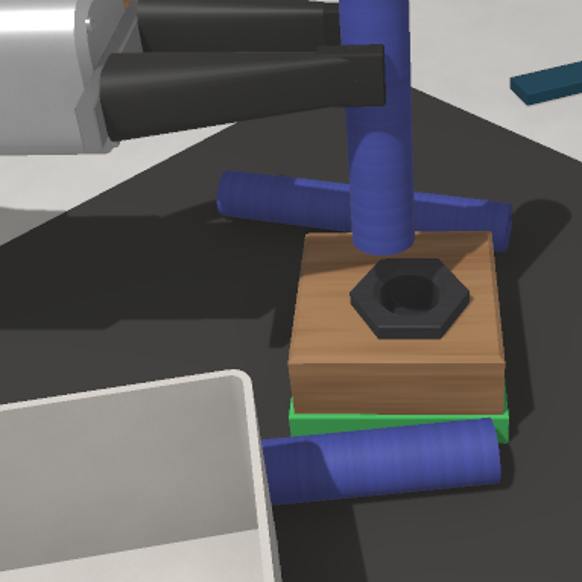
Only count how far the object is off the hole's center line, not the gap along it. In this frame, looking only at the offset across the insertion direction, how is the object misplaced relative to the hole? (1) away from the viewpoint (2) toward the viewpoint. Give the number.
1
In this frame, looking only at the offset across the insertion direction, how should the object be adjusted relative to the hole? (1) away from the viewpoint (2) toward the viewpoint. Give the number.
2
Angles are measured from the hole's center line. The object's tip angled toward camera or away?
toward
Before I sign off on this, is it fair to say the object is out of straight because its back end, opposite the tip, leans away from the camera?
Yes
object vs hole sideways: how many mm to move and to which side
8.5 mm, right
